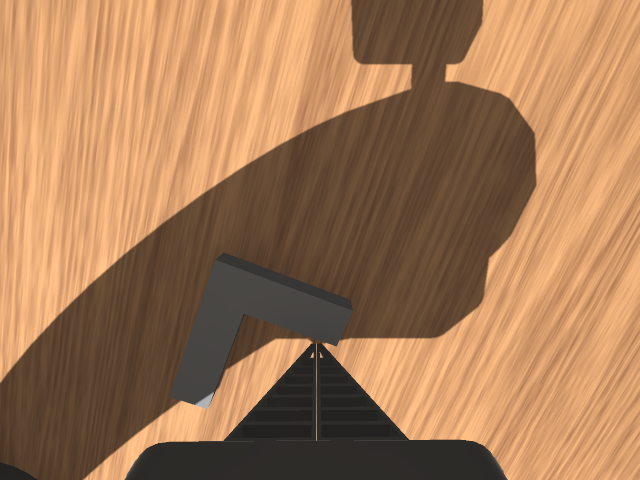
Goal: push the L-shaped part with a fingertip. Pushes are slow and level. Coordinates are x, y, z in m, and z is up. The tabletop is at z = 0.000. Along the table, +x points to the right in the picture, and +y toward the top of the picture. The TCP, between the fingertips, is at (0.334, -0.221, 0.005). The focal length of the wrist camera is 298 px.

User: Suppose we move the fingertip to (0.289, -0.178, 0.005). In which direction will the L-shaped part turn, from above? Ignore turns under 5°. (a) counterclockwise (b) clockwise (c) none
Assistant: a

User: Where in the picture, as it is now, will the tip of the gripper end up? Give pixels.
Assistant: (232, 278)

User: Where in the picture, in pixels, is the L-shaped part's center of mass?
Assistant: (246, 322)

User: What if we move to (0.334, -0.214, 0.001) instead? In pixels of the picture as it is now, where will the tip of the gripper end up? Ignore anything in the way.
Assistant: (316, 333)
